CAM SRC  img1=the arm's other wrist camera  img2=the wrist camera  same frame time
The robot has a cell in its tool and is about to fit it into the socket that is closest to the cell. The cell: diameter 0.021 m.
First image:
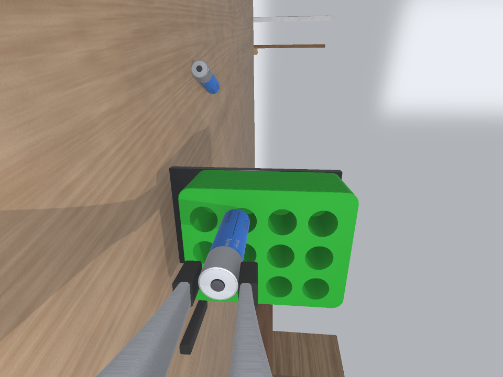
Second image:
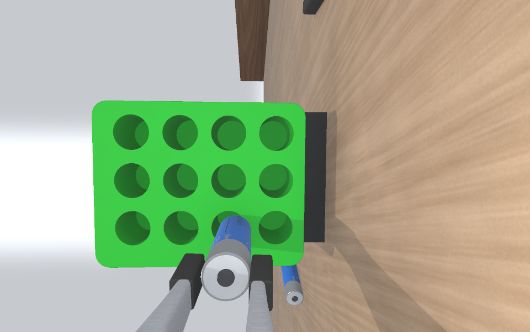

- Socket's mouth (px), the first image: (242, 221)
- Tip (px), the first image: (236, 221)
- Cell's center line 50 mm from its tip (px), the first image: (224, 260)
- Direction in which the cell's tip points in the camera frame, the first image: [0.08, -0.34, 0.94]
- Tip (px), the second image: (235, 231)
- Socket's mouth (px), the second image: (228, 227)
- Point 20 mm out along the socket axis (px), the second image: (226, 236)
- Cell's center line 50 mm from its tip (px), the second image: (229, 259)
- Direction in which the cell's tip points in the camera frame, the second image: [-0.04, -0.06, 1.00]
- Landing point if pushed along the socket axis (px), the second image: (235, 229)
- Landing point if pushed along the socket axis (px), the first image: (236, 219)
